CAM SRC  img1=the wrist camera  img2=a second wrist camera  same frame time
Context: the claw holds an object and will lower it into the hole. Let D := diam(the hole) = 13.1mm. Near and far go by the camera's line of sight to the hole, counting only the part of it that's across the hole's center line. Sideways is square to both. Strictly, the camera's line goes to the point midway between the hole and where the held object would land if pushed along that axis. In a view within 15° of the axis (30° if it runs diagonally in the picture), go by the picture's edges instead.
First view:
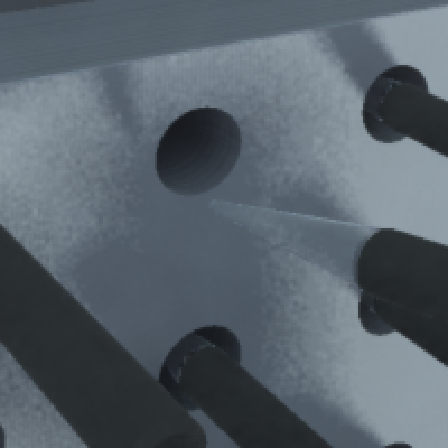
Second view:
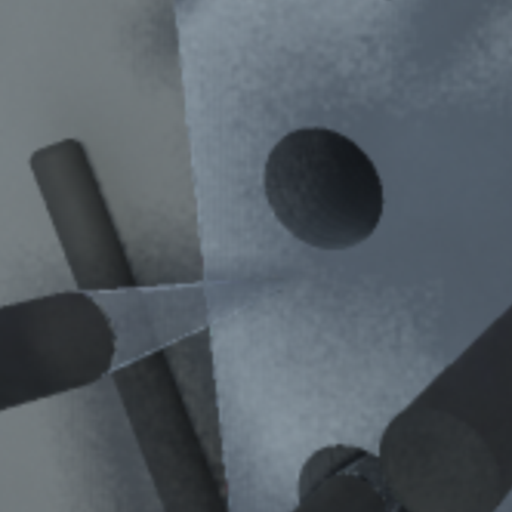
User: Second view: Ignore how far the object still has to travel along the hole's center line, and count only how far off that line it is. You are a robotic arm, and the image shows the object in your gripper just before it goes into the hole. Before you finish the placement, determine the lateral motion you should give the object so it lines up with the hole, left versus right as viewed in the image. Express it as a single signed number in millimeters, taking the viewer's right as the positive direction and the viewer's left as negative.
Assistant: -2.0 mm
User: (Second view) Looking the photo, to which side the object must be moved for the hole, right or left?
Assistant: Left
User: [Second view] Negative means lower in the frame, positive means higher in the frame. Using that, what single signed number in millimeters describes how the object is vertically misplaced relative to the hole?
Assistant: -5.3 mm
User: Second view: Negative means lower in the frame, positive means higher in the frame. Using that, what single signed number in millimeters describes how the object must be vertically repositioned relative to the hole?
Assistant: +5.3 mm
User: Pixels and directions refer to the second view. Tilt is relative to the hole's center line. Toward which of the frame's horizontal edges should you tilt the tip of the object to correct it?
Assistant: Toward the top edge
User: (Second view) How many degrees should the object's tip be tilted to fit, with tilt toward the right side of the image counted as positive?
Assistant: -7°
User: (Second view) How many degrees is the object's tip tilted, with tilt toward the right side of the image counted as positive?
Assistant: 7°
